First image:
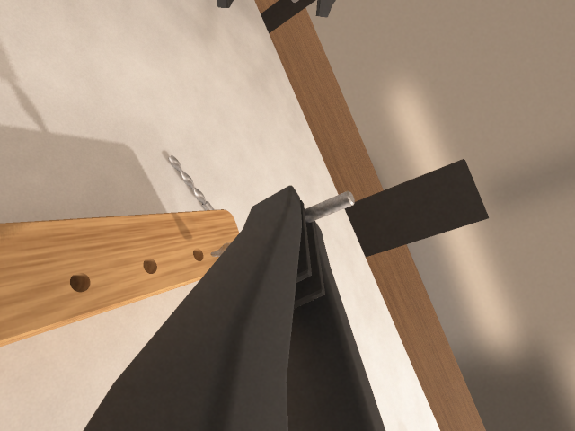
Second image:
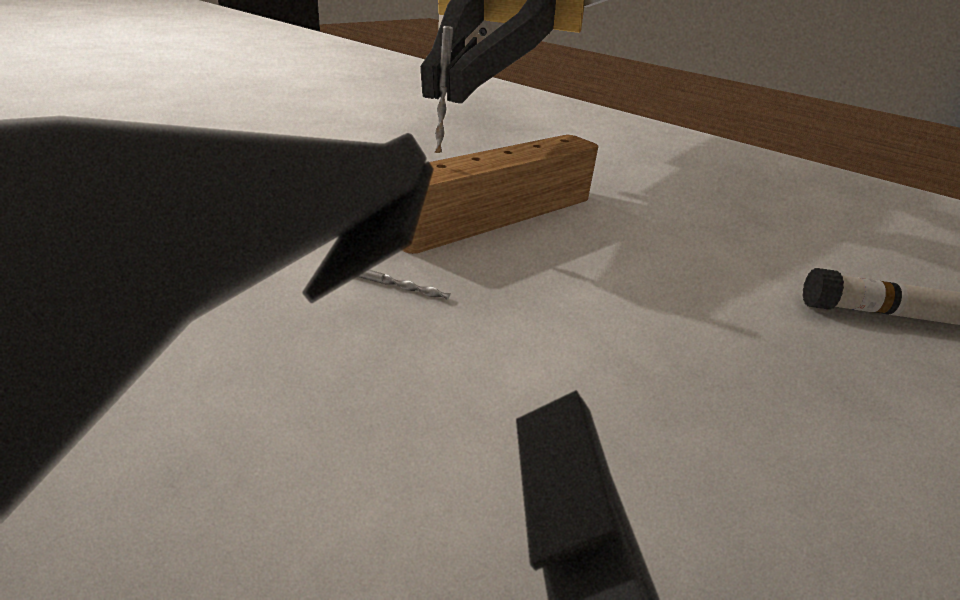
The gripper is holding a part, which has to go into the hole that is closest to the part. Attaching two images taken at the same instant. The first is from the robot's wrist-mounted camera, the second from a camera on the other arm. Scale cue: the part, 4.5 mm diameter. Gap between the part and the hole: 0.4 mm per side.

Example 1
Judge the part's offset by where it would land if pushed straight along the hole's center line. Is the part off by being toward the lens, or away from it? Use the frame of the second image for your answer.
Away from the lens, 1.1 mm.
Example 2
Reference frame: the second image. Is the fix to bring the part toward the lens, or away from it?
Toward the lens, 1.1 mm.
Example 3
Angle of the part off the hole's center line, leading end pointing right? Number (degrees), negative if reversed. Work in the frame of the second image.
-3
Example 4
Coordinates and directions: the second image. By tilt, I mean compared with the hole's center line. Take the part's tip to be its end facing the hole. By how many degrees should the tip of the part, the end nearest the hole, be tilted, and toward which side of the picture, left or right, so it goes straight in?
3° to the right
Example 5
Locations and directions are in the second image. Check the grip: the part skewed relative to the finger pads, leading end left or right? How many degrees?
left, 2°
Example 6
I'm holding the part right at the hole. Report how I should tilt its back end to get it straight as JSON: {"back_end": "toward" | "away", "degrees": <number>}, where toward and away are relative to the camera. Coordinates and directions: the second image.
{"back_end": "toward", "degrees": 2}
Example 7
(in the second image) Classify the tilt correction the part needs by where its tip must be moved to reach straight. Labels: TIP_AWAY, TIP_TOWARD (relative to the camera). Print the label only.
TIP_AWAY
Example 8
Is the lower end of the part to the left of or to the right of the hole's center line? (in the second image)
left
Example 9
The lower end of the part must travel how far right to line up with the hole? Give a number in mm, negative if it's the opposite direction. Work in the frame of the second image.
+1.9
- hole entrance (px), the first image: (198, 254)
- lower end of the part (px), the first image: (214, 254)
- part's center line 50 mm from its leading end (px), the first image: (331, 205)
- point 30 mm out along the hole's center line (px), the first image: (261, 228)
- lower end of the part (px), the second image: (438, 152)
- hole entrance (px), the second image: (441, 166)
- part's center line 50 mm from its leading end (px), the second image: (446, 43)
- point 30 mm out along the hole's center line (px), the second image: (443, 105)
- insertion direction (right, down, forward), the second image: [-0.08, 0.83, 0.55]
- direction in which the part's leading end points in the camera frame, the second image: [-0.12, 0.84, 0.52]
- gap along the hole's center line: 6.8 mm
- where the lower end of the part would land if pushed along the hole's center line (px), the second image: (437, 165)
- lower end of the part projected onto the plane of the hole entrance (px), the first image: (201, 259)
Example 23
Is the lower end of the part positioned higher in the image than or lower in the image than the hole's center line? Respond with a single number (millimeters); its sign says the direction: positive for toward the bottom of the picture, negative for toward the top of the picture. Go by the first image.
+2.1
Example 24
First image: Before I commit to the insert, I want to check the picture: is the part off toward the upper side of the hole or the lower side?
It's off toward the lower side in the picture.
